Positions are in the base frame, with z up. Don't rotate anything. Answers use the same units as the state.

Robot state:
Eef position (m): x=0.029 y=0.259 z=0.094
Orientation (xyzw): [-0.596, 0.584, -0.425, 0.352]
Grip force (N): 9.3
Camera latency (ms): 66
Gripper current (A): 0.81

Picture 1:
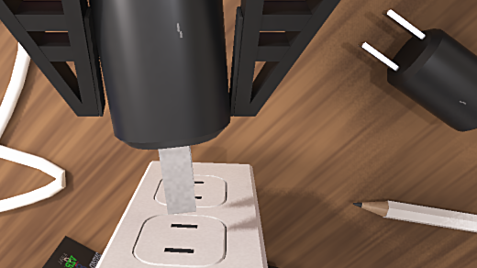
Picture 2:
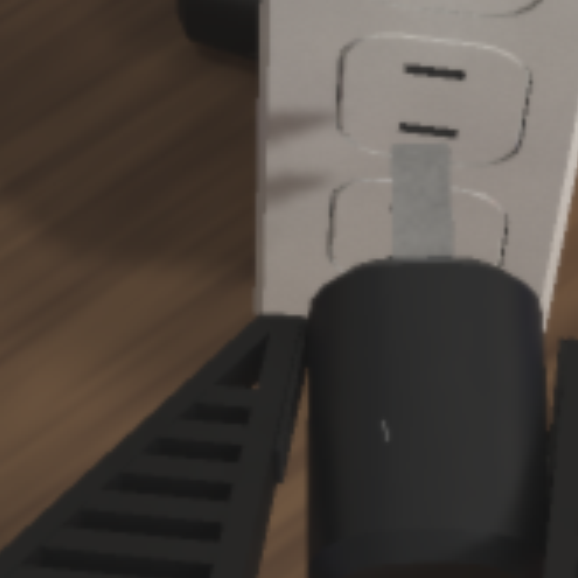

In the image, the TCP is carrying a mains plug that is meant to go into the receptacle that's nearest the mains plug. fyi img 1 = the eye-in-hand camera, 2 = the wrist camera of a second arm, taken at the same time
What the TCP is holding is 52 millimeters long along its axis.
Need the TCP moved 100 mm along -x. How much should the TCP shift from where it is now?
x=-0.100 y=0.000 z=0.000
